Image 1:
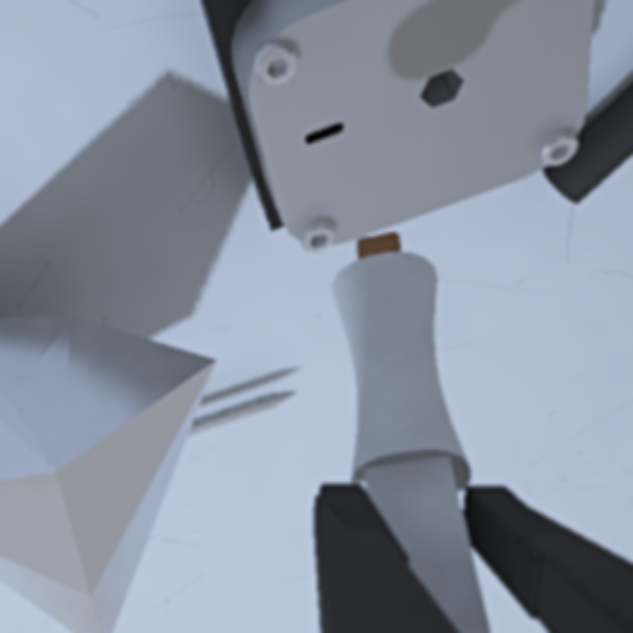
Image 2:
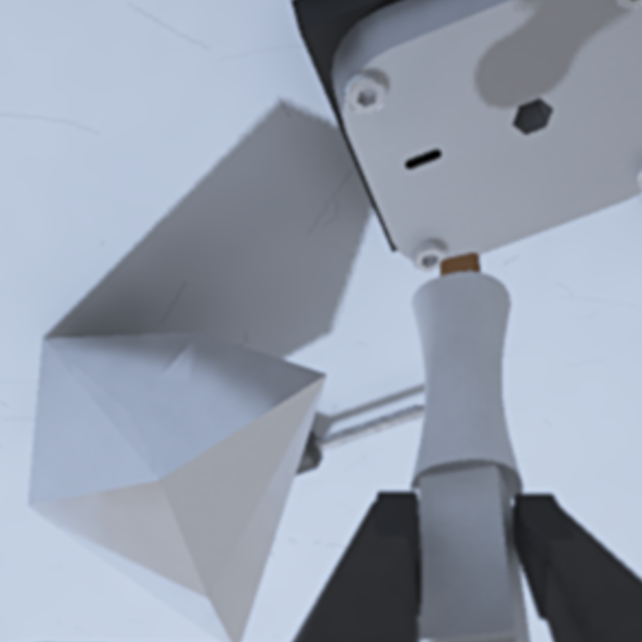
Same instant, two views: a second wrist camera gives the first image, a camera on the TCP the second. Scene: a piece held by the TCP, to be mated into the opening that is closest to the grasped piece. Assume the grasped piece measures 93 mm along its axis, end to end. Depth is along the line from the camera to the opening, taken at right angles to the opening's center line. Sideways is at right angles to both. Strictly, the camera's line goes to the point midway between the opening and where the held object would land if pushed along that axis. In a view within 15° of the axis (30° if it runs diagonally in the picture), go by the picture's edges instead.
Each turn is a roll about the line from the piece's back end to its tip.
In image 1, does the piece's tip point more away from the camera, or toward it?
Away
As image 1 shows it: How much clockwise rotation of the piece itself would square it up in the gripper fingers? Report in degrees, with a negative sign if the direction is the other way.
+18.4
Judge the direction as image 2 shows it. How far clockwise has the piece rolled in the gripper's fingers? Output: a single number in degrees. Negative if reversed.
-18.4
